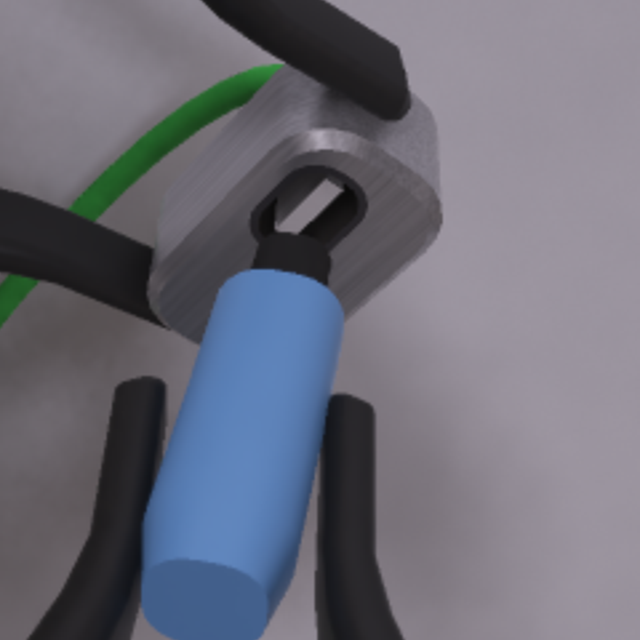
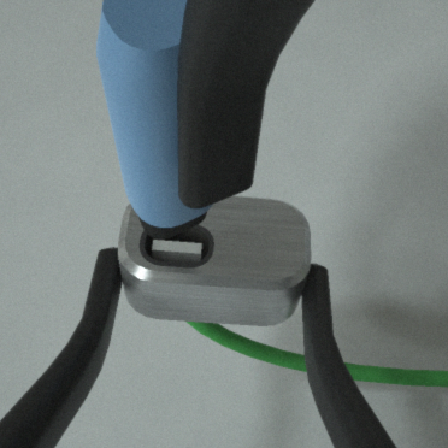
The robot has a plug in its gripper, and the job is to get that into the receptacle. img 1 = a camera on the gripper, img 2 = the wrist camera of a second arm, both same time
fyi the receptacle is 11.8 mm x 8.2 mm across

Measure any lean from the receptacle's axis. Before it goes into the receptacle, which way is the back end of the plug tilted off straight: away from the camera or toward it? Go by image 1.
The back end is tilted 5.4° toward the camera.
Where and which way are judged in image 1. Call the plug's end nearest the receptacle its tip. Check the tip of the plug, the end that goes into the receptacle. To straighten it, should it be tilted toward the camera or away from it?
Toward the camera
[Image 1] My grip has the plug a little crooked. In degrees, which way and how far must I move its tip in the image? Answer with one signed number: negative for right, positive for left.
6.9°
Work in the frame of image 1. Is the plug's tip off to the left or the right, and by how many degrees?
The right, 6.9°
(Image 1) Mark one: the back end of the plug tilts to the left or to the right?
left
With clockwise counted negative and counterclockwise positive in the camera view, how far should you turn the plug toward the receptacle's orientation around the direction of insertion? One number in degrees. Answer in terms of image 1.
-32.9°
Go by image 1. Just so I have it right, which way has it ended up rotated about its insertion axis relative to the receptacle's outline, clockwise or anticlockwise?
Anticlockwise
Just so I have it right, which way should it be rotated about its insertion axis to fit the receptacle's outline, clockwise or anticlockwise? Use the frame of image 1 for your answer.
Clockwise
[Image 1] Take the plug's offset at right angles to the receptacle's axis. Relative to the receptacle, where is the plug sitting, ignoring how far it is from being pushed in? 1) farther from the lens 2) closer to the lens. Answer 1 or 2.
2
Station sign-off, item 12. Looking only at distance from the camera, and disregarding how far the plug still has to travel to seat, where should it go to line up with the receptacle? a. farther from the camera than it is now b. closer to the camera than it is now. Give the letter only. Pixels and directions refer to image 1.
a
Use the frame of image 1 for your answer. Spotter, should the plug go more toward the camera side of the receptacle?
No
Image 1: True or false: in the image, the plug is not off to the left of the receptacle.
False
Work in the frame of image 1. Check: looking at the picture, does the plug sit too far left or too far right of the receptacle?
Too far left
